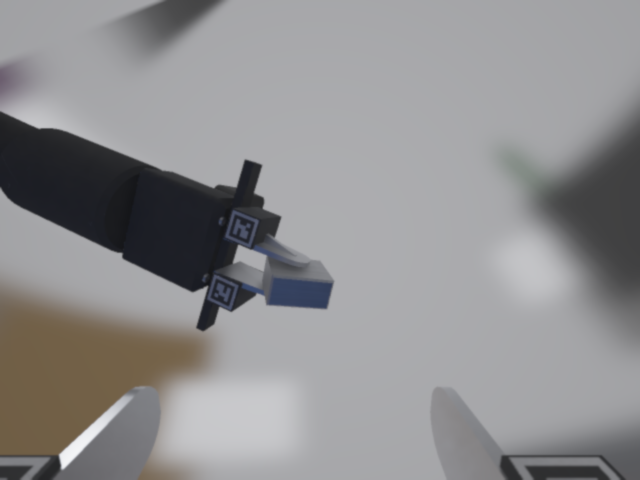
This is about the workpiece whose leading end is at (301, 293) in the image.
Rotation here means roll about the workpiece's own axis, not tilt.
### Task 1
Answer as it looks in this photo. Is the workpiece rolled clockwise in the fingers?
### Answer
No
